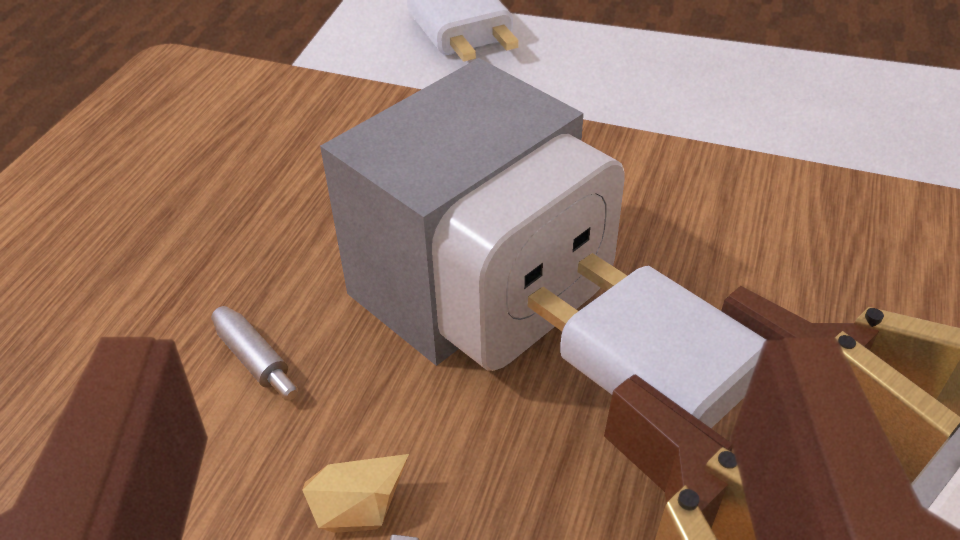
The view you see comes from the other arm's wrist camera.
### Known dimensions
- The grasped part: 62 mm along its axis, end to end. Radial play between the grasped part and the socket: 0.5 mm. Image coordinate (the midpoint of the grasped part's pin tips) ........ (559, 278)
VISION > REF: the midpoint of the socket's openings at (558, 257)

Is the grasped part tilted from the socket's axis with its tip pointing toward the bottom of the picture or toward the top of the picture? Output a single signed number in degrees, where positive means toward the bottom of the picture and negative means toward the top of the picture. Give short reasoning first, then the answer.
Tip at (559, 278)
50 mm back along its center line: (696, 372)
If it were straight, that would be at (698, 370)
The difference has a component of 2.3 px toward the bottom of the picture
At about 3.71 px/mm, that's 2.3 / 3.71 = 0.6 mm
Its rear end leans asin(0.6 / 50) = 1° that way, so its tip points toward the top of the picture
So: -1
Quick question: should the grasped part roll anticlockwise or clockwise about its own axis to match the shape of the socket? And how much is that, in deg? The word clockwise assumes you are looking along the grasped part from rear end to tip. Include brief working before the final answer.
Across its tip, its midline runs from (526, 300) to (590, 257)
Matched to the socket, that would run from (526, 302) to (590, 254)
So it's rolled about 4° clockwise
So: anticlockwise, 4 degrees
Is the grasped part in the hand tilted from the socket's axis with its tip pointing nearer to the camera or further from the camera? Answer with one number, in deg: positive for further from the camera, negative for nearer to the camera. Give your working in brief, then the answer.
If it were straight, the grasped part would be seen about 64° from end-on
It's seen about 63° from end-on
Its rear end leans 64 - 63 = 1° nearer to the camera, so its tip points further from the camera
So: +1
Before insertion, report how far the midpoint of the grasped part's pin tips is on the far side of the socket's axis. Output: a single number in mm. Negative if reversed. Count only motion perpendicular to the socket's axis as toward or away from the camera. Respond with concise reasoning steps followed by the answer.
Tip at (559, 278), socket at (558, 257)
Gap along the axis ≈ 6.5 mm
Pushed straight in, it lands at (543, 267)
Its miss has a component of 6.5 px nearer to the camera
Scale that way ≈ 1.5 px/mm
Offset = 6.5 / 1.5 = 4.3 mm
So: -4.3
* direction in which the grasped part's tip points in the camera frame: [-0.69, -0.50, 0.52]
